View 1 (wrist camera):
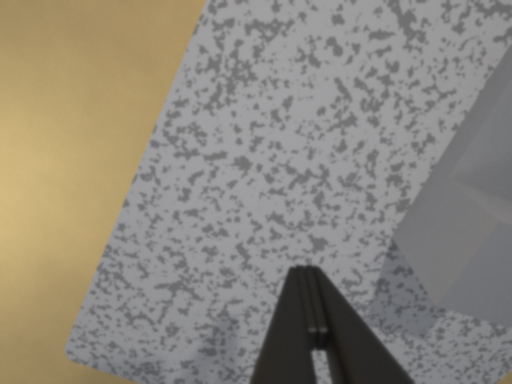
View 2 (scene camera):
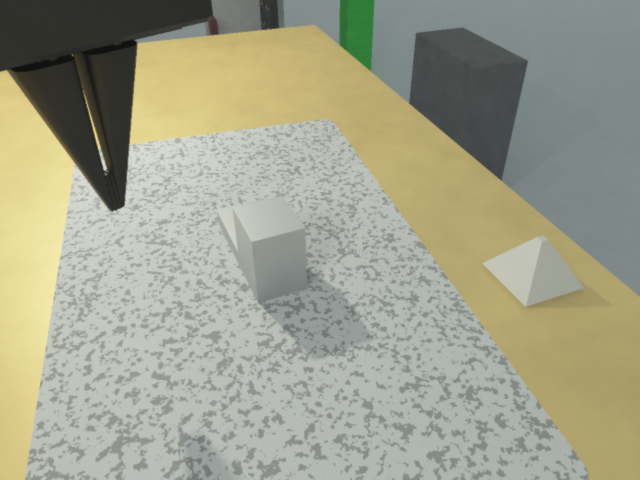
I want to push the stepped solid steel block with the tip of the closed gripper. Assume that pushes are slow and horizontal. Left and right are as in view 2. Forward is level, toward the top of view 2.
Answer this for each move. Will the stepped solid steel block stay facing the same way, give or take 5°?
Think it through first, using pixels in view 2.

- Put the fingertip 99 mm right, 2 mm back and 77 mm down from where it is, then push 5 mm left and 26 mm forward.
Center of mass: (264, 243)
Path: (275, 296) to (270, 273)
The line of the push goes through the center of mass.
That leaves almost no lever to turn it.
Answer: Yes.
